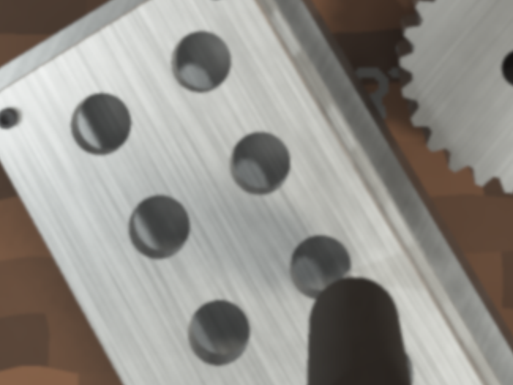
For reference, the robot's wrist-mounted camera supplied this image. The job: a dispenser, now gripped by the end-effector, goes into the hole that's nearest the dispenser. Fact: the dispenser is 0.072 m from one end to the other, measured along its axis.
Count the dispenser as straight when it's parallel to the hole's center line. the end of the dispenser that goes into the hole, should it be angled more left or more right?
right

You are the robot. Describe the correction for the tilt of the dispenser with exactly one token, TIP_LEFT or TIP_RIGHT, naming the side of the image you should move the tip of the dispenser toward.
TIP_RIGHT

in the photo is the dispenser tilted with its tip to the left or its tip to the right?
left

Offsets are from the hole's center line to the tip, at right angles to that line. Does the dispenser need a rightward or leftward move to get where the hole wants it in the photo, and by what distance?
Leftward, 6 mm

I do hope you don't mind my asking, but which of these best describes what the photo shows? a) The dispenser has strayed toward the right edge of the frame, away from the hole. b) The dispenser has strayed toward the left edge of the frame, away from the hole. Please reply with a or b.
a

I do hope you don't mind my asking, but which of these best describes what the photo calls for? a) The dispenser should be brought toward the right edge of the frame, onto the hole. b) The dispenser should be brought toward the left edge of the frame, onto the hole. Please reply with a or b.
b

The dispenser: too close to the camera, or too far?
Too far

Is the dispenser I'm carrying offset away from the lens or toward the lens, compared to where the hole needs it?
It's offset away from the lens.

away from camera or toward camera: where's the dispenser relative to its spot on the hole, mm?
away from camera, 1 mm
